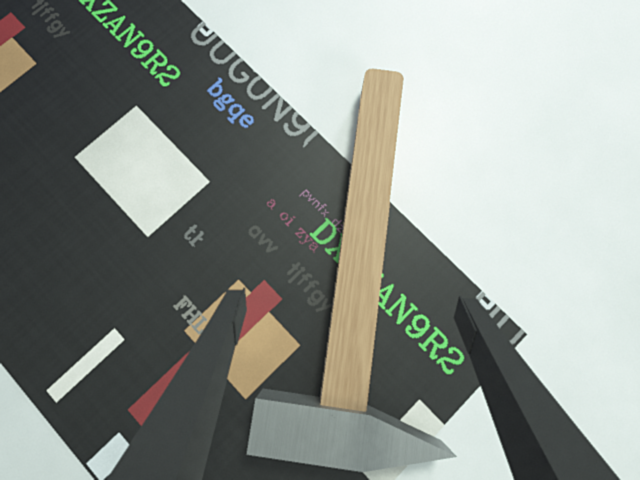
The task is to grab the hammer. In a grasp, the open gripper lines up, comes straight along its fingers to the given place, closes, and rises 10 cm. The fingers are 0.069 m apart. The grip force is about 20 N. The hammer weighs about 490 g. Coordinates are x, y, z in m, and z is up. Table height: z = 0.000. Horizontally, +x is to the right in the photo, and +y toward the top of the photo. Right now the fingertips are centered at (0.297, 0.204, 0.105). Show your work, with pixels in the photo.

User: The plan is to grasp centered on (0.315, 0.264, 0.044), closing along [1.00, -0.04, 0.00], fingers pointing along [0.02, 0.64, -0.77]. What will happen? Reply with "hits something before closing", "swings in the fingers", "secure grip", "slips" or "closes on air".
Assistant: Open fingertips: (307, 183) and (444, 187)
Their height above the table: 0.044 m
Way in: clear.
Between the pads: nothing. They close 0.028 m short of it.
Answer: closes on air
